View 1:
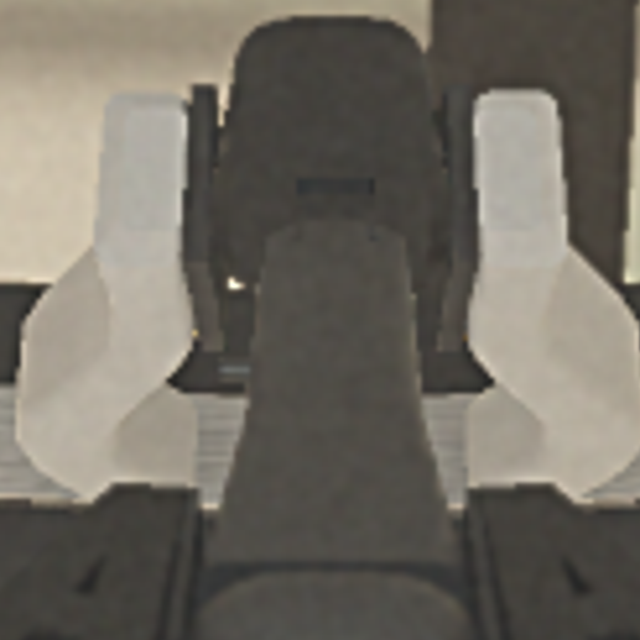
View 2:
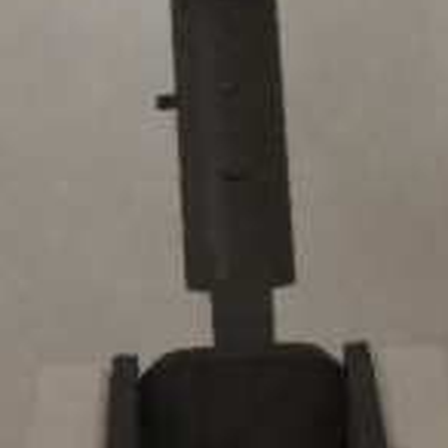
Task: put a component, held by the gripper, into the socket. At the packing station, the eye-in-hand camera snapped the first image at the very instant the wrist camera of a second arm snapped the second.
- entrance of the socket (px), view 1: (335, 203)
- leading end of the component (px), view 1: (335, 216)
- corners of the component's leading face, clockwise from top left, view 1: (297, 192), (374, 192), (373, 240), (297, 240)
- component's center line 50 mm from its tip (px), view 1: (333, 610)
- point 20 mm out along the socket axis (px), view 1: (335, 320)
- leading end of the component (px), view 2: (244, 342)
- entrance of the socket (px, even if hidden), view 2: (245, 367)
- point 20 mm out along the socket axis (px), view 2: (234, 168)
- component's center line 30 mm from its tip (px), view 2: (226, 50)
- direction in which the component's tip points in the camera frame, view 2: [0.06, 0.96, -0.26]
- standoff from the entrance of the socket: 2 mm
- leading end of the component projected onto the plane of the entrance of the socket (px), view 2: (246, 367)
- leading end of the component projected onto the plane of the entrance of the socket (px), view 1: (335, 204)
